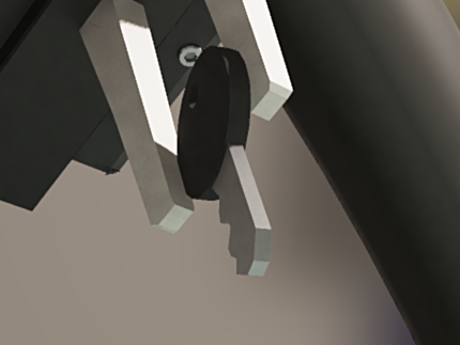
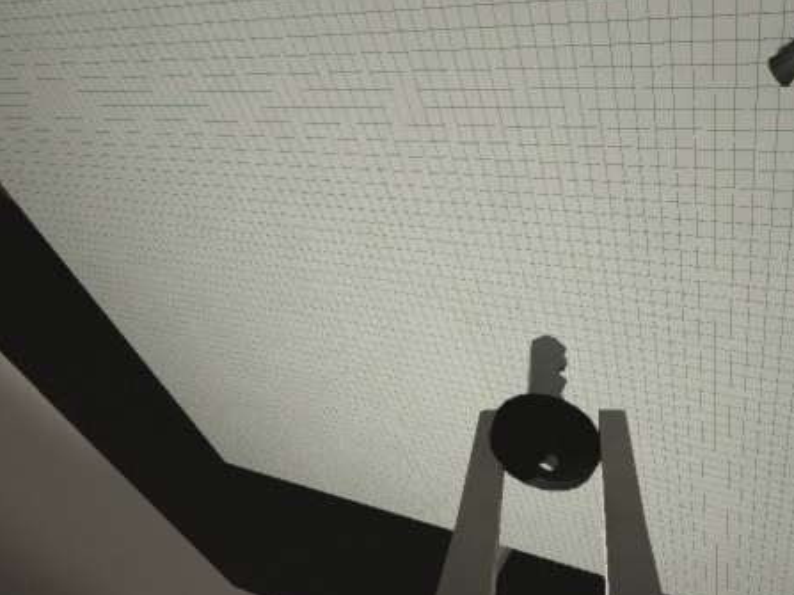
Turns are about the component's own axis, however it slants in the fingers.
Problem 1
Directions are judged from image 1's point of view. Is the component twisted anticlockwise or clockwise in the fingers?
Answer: Anticlockwise
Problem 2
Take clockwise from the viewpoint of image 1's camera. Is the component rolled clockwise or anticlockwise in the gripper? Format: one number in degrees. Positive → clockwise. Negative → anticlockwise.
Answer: -18.2
